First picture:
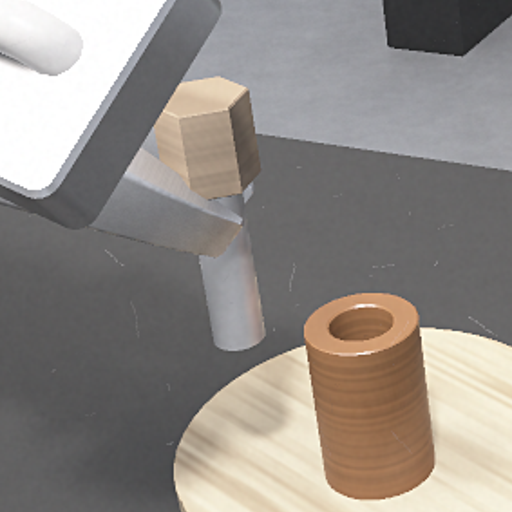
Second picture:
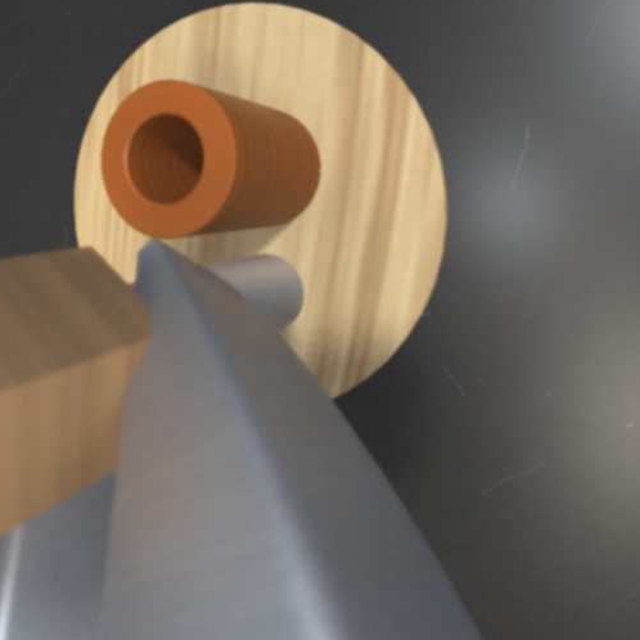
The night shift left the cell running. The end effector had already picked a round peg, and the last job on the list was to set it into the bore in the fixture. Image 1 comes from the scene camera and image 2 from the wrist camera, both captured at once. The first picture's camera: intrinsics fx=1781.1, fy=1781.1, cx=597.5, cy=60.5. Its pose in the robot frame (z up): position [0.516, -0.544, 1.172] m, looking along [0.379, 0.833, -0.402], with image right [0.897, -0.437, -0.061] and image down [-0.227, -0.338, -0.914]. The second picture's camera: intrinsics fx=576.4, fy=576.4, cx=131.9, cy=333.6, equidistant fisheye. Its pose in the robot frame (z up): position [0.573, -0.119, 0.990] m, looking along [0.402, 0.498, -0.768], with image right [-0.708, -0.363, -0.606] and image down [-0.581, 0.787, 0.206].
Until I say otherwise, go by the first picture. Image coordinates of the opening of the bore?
(361, 322)
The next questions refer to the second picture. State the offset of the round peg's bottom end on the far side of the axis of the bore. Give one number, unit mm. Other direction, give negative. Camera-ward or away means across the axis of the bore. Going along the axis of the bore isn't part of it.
-21.6
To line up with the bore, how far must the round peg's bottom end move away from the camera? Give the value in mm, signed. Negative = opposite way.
21.6
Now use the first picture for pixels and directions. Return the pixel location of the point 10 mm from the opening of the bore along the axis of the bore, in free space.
(357, 293)
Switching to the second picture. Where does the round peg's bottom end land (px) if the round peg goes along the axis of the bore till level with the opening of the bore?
(267, 292)
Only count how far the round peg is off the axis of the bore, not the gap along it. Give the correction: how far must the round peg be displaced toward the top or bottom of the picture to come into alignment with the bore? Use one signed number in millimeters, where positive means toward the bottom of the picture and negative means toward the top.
-29.2 mm
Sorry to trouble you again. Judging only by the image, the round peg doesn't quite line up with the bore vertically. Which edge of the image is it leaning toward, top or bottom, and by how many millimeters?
Bottom, 29.2 mm
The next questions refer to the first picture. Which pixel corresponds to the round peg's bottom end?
(239, 336)
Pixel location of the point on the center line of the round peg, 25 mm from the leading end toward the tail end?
(227, 264)
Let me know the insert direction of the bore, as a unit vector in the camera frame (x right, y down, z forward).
[0.06, 0.91, 0.40]
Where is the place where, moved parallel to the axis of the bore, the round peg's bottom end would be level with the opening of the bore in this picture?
(239, 337)
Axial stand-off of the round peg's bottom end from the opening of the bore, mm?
0.2 mm
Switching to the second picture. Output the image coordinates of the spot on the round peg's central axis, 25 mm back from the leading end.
(203, 316)
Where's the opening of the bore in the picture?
(161, 158)
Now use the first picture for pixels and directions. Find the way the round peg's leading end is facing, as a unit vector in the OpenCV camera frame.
[0.06, 0.91, 0.40]
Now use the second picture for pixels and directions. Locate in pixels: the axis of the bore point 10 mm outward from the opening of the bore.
(133, 157)
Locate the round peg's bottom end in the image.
(267, 292)
